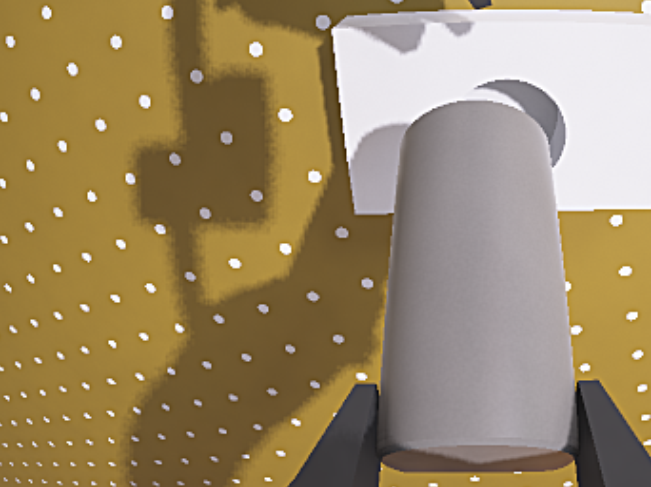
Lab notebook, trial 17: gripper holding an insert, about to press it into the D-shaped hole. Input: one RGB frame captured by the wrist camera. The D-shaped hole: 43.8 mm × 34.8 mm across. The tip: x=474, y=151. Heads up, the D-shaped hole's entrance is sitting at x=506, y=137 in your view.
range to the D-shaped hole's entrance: 20.0 cm
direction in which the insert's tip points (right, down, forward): [0.01, -0.83, 0.56]
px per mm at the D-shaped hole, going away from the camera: 2.5
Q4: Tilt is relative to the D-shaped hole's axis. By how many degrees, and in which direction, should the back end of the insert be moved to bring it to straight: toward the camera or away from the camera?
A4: 23°, toward the camera
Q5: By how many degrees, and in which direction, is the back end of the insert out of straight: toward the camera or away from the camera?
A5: 23°, away from the camera
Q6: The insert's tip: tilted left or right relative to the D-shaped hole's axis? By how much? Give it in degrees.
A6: right, 3°
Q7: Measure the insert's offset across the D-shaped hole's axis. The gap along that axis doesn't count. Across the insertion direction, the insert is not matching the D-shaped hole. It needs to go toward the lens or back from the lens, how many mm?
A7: Back from the lens, 14.0 mm.
